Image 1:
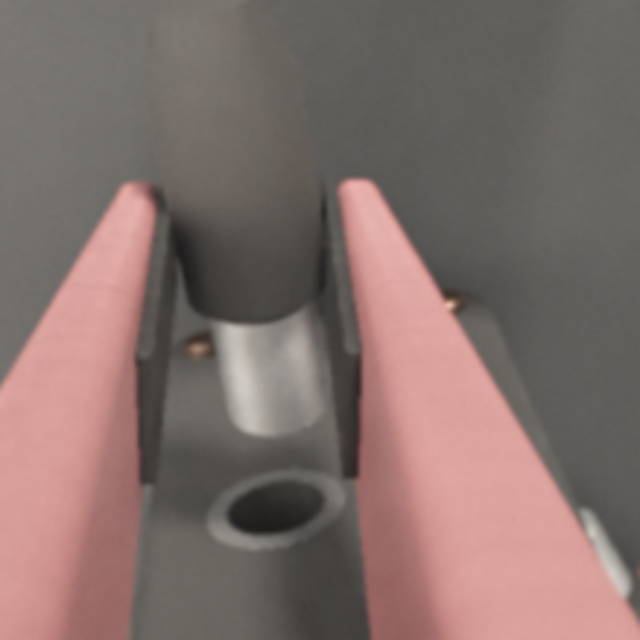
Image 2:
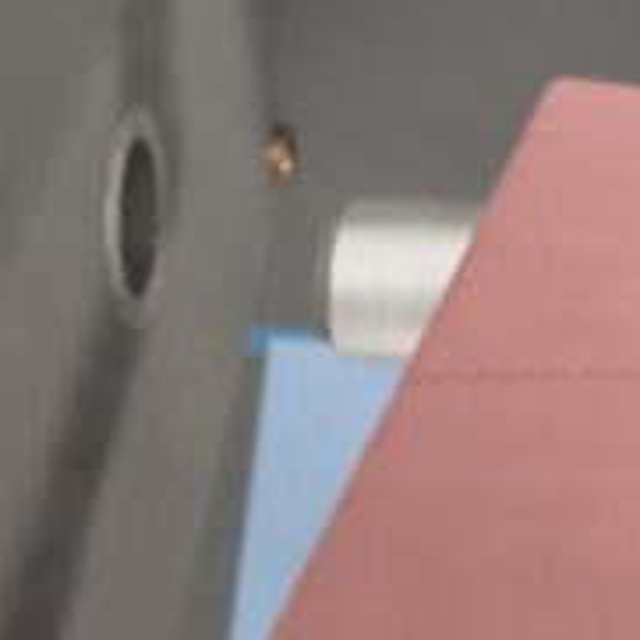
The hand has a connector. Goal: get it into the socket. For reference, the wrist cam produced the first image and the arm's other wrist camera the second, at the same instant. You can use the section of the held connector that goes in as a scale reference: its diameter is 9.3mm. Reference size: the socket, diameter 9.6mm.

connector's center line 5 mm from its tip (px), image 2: (411, 280)
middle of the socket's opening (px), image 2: (138, 216)
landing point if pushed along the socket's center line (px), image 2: (128, 294)
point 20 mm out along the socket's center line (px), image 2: (468, 191)
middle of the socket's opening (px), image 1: (275, 507)
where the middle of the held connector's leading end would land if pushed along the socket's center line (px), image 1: (302, 527)
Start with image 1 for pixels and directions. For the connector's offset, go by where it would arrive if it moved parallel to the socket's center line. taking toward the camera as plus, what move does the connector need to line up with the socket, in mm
-4.4 mm
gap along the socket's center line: 11.7 mm
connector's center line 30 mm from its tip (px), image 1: (227, 114)
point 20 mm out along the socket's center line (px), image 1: (240, 316)
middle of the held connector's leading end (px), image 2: (329, 278)
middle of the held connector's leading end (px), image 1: (282, 415)
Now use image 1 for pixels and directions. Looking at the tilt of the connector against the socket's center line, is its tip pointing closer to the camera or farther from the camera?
farther
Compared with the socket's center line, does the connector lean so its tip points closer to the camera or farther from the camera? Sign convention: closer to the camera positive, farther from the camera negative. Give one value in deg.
-9
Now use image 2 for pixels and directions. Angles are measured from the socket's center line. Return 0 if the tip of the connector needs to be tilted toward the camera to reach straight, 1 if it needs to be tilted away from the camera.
0
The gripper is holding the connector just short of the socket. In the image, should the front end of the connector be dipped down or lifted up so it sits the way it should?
down
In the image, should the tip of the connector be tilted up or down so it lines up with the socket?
down
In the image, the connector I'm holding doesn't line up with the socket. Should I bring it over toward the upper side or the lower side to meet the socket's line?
upper
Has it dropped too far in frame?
Yes
